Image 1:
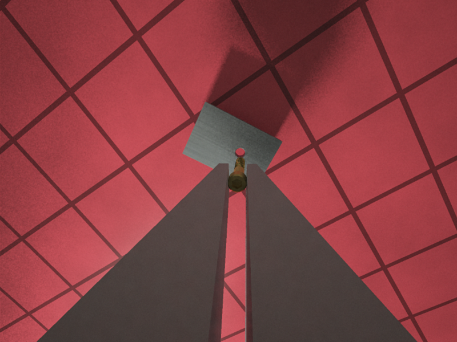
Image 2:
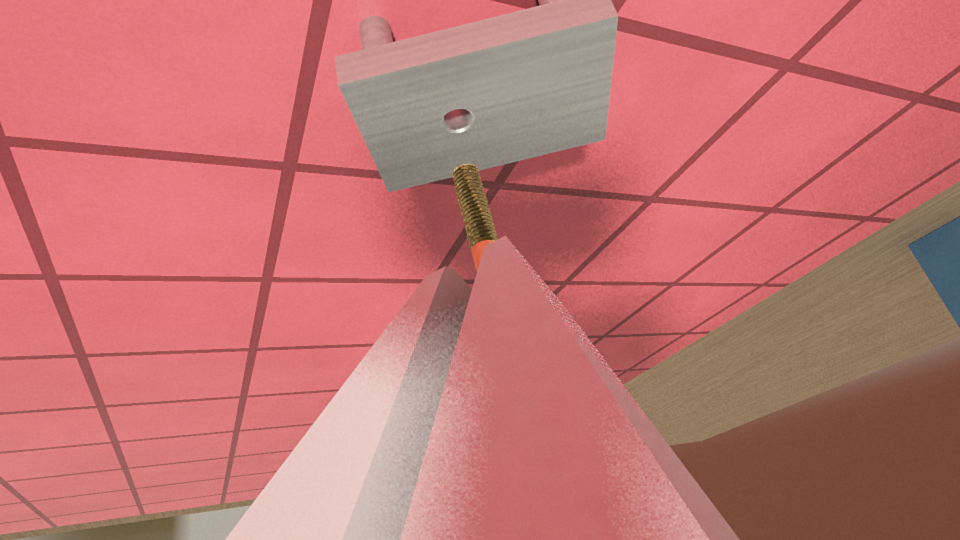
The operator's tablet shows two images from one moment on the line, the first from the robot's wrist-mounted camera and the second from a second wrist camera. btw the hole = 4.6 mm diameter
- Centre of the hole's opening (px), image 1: x=240, y=153
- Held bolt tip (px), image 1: x=240, y=161
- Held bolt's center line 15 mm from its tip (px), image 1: x=238, y=172
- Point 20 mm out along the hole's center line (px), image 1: x=239, y=164
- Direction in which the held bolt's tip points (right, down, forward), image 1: [0.08, -0.31, 0.95]
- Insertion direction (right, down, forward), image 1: [0.04, -0.29, 0.96]
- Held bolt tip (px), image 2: x=465, y=172
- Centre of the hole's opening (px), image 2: x=458, y=121
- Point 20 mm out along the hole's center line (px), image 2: x=484, y=228
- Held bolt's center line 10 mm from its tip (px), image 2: x=479, y=227
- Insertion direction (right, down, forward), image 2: [-0.20, -0.87, 0.46]
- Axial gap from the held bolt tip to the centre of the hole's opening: 11 mm
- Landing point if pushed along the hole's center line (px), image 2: x=452, y=117
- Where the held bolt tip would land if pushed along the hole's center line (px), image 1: x=240, y=155
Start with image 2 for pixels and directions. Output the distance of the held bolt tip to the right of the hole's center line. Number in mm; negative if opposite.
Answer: -1
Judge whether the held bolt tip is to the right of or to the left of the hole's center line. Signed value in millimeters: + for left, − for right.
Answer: 1
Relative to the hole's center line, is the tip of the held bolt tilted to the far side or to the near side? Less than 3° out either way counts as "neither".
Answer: neither
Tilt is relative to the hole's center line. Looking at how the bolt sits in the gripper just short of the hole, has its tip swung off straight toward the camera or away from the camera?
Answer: Its tip has swung 2° away from the camera.
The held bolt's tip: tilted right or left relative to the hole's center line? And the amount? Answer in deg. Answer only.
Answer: 1° left
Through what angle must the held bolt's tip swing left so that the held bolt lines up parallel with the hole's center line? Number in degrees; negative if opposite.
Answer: -1
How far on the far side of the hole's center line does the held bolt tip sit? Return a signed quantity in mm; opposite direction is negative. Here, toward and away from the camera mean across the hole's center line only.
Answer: -1
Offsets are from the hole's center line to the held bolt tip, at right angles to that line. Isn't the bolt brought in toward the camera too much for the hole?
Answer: Yes
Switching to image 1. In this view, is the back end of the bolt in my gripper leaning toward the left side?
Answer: Yes
